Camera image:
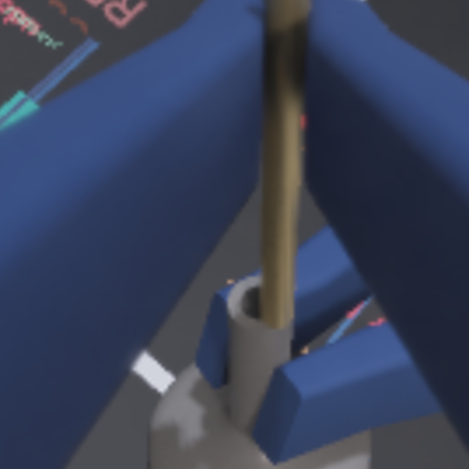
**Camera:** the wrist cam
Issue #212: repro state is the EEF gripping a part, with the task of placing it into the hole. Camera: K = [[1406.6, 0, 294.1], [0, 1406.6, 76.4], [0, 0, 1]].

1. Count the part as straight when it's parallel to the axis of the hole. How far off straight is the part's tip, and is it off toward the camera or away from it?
3.9°, away from the camera
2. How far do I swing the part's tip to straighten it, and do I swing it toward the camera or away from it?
3.9°, toward the camera
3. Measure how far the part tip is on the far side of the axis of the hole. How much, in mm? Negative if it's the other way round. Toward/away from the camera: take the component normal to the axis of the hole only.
-2.0
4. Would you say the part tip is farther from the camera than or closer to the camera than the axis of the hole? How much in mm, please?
closer, 2.0 mm
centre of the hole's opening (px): (260, 302)
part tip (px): (277, 314)
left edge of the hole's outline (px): (240, 302)
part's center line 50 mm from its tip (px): (283, 91)
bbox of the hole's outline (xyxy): [240, 285, 280, 319]
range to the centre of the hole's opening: 19.6 cm
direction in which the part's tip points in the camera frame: [-0.02, 0.62, 0.79]
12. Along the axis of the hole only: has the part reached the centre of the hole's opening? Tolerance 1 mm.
yes
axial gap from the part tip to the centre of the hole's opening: 0.3 mm
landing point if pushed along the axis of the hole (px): (276, 315)
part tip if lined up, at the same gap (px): (260, 301)
